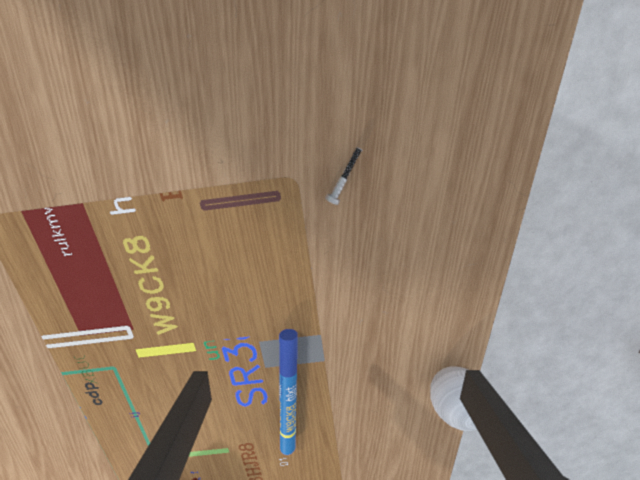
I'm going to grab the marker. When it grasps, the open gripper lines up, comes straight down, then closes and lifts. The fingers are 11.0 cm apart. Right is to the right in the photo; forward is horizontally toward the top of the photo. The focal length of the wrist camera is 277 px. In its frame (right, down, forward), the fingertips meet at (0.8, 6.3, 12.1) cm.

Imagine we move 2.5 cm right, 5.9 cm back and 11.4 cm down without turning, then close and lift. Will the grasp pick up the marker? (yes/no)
no
